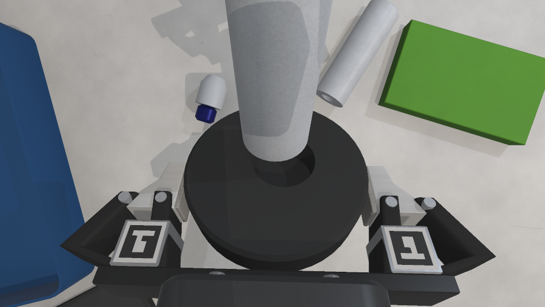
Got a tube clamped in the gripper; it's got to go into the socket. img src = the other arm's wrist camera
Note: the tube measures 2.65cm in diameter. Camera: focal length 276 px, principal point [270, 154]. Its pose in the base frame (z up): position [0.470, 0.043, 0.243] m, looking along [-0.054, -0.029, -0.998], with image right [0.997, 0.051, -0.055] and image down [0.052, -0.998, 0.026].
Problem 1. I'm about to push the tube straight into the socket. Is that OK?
Not yet. Shift the tube 3.7 mm to the right and 3.8 mm nearer to the camera. Then slide it straight in.
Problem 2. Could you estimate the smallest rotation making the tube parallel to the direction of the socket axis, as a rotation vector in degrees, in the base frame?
[-1, 0, 0]
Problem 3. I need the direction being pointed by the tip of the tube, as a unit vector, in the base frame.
[-0.01, -0.60, -0.80]
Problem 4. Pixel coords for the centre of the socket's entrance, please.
[283, 159]
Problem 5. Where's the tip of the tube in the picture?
[275, 134]
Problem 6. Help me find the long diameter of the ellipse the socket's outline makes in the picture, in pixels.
63 px
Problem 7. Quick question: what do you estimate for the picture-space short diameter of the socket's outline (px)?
52 px
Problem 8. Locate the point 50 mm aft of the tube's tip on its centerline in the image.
[278, 10]
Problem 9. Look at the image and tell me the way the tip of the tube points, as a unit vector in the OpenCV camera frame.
[0.00, 0.58, 0.81]
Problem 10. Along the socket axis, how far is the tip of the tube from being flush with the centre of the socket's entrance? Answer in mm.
11.8 mm
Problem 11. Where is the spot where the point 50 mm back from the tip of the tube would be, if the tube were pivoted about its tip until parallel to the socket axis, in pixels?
[276, 9]
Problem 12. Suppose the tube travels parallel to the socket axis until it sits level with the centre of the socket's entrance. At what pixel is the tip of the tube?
[275, 151]
